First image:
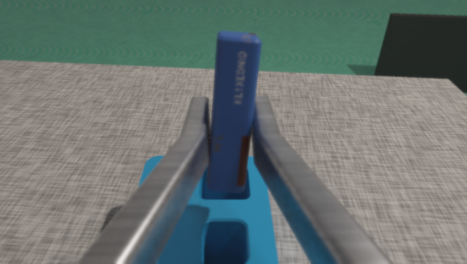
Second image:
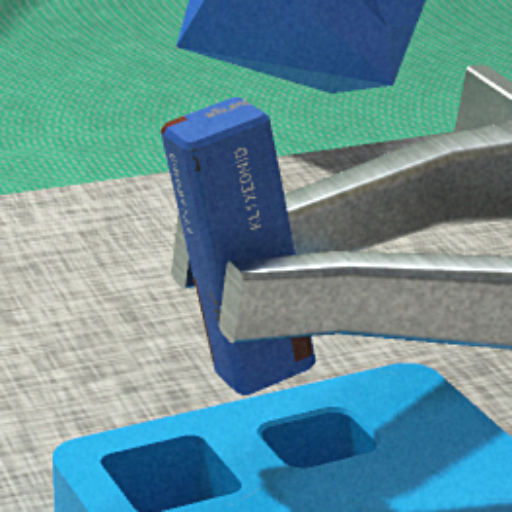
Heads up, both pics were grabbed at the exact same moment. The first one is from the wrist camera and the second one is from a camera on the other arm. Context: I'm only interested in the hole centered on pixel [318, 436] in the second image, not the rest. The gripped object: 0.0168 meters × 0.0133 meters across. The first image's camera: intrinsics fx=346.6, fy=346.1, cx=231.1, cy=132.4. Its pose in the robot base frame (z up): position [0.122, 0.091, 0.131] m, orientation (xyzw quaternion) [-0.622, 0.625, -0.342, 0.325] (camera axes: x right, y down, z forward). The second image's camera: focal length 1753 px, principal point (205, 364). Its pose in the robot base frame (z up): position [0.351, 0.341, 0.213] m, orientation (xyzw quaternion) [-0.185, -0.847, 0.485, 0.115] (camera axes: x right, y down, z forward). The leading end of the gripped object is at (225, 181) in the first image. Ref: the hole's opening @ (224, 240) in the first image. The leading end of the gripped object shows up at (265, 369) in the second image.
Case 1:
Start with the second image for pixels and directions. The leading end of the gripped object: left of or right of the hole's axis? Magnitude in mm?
Left, 10.7 mm
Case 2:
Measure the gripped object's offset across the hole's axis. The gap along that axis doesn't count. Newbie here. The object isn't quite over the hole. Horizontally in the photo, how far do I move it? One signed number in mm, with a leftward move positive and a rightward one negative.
-10.7 mm
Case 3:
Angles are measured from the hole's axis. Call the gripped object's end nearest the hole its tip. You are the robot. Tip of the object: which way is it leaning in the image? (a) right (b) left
a
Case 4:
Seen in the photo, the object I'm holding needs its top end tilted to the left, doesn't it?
No
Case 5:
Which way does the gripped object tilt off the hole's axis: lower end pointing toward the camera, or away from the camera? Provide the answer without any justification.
Away
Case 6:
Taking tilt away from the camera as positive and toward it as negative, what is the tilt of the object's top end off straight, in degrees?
-2°
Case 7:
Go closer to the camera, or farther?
Farther.
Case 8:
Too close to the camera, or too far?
Too close.
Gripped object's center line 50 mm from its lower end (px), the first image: (238, 40)
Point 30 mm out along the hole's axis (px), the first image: (225, 178)
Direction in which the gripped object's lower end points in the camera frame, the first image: [-0.09, 0.92, 0.38]
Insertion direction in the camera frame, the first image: [-0.02, 0.83, 0.55]
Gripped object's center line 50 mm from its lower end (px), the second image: (215, 128)
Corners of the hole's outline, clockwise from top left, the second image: (254, 426), (343, 405), (384, 446), (293, 469)
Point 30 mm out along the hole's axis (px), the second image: (326, 301)
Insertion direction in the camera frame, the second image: [-0.02, 0.86, 0.50]
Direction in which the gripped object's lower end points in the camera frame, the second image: [0.19, 0.84, 0.51]
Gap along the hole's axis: 17.9 mm
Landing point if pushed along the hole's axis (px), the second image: (262, 449)
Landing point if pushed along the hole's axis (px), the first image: (225, 215)
